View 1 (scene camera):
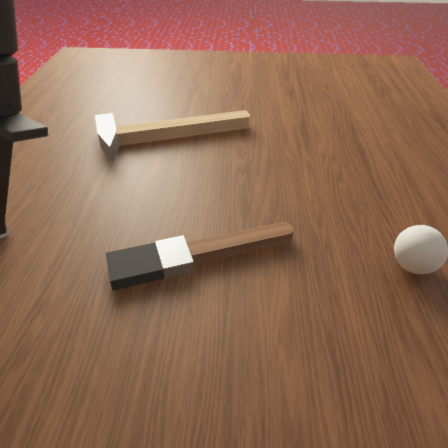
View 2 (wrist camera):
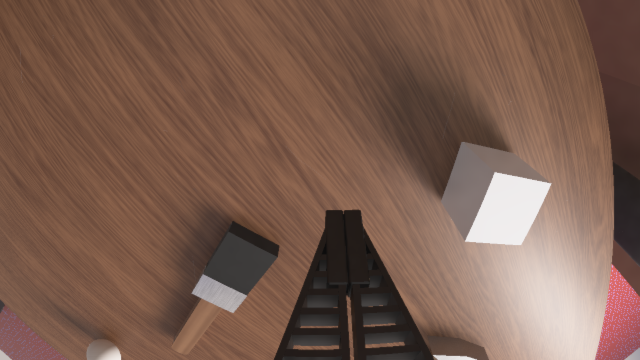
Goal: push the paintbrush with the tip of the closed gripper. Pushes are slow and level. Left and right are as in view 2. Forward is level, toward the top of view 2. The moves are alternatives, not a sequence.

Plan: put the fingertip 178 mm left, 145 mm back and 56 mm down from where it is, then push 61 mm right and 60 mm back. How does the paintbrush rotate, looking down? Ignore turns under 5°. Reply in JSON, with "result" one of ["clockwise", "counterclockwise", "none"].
{"result": "counterclockwise"}

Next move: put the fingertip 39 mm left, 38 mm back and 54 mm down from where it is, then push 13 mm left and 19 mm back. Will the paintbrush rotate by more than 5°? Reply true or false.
false

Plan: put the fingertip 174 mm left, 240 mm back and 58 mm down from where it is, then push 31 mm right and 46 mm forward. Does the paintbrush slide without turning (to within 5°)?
Yes.

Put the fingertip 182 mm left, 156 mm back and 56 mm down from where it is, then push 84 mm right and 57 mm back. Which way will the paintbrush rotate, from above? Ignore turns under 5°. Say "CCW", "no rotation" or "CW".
CCW

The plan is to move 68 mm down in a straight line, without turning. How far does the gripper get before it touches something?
About 61 mm

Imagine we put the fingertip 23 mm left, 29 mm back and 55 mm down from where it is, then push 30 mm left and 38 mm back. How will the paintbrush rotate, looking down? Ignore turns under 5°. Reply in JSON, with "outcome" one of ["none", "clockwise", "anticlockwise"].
{"outcome": "none"}

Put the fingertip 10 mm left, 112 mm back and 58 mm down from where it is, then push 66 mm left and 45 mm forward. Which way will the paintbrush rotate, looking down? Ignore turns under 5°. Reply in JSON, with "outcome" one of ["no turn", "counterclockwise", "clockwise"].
{"outcome": "counterclockwise"}

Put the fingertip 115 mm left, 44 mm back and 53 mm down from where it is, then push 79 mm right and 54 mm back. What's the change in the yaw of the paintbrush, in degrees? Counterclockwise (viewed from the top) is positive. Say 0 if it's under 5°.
-35

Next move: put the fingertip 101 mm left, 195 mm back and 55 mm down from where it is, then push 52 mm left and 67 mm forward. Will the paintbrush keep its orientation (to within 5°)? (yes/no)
no

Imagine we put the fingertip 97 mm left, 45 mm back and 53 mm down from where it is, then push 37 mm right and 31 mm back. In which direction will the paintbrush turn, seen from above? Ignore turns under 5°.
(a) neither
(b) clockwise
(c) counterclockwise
b

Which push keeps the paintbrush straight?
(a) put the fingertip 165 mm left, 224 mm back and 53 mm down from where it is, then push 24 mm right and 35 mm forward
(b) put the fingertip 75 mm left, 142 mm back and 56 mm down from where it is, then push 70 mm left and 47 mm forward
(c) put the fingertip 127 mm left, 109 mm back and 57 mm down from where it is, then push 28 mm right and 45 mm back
(a)
